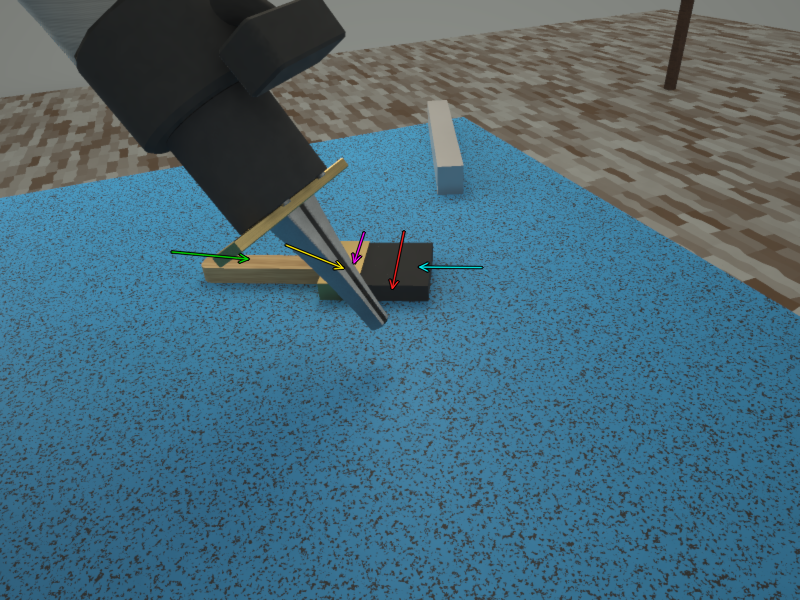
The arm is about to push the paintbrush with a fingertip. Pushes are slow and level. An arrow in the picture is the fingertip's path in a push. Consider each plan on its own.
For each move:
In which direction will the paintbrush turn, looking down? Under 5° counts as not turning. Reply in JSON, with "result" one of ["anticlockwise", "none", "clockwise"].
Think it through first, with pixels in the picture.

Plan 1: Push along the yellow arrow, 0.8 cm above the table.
Center of mass: [339, 269]
Path: [286, 245] to [343, 268]
Looking along the push, its line passes 0.1 cm left of the center of mass.
That leaves almost no lever to turn it.
Answer: {"result": "none"}

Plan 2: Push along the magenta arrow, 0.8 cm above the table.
Center of mass: [339, 269]
Path: [364, 232] to [354, 262]
Looking along the push, its line passes 0.9 cm left of the center of mass.
Pushing on the left turns it clockwise.
Answer: {"result": "clockwise"}

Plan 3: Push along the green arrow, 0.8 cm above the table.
Center of mass: [339, 269]
Path: [171, 251] to [247, 259]
The line of the push goes through the center of mass.
That leaves almost no lever to turn it.
Answer: {"result": "none"}

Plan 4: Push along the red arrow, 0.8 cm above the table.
Center of mass: [339, 269]
Path: [403, 231] to [392, 288]
Looking along the push, its line passes 4.0 cm left of the center of mass.
Pushing on the left turns it clockwise.
Answer: {"result": "clockwise"}
